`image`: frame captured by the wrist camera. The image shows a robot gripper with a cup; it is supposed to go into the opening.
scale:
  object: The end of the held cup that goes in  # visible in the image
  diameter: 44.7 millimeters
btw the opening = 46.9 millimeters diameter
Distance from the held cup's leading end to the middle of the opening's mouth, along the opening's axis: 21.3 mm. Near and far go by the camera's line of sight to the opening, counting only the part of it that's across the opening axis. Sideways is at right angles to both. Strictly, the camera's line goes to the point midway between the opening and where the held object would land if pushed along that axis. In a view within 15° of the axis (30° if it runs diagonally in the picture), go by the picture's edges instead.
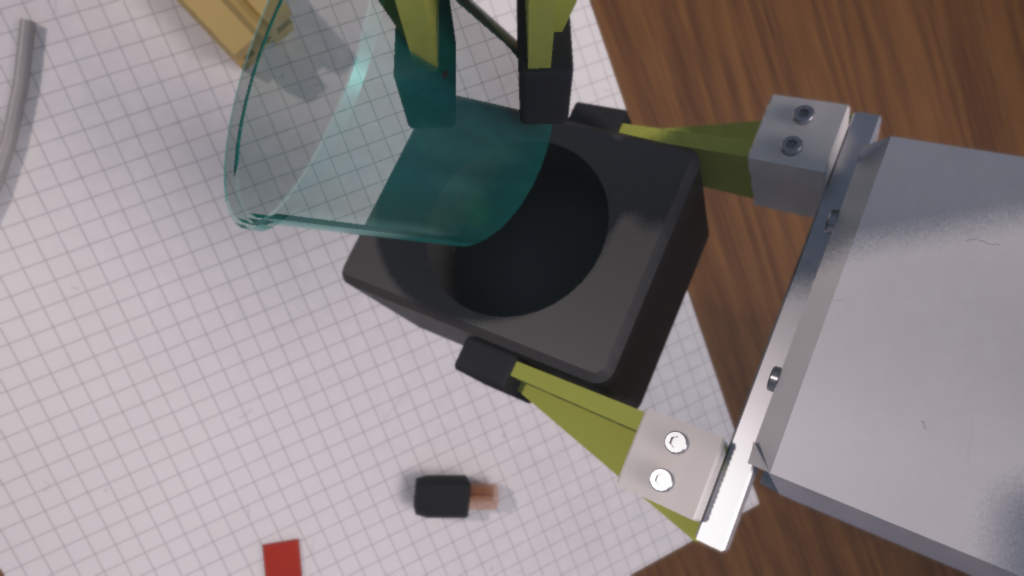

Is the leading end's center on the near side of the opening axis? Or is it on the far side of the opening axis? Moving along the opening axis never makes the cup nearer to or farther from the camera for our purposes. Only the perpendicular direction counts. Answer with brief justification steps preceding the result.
Leading end at [482, 148], opening at [513, 225]
Gap along the axis ≈ 21.3 mm
Pushed straight in, it lands at [512, 192]
Its miss has a component of 27.3 px to the far side
Scale that way ≈ 3.45 px/mm
Offset = 27.3 / 3.45 = 7.9 mm
Answer: far side
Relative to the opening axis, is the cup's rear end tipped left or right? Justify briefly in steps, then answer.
Leading end at [482, 148]
30 mm back along its center line: [360, 94]
If it were straight, that would be at [423, 63]
The difference has a component of 69.8 px left
At about 5.37 px/mm, that's 69.8 / 5.37 = 13.0 mm
Its rear end leans asin(13.0 / 30) = 26° that way, so its leading end points right
Answer: left
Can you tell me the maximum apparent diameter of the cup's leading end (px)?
206 px
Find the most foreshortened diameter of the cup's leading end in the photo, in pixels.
110 px
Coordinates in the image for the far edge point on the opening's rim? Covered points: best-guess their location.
[468, 162]
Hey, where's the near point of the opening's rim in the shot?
[565, 296]
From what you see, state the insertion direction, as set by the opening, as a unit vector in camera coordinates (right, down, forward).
[0.32, 0.32, 0.89]
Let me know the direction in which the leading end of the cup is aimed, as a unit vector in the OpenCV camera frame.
[0.75, 0.21, 0.62]
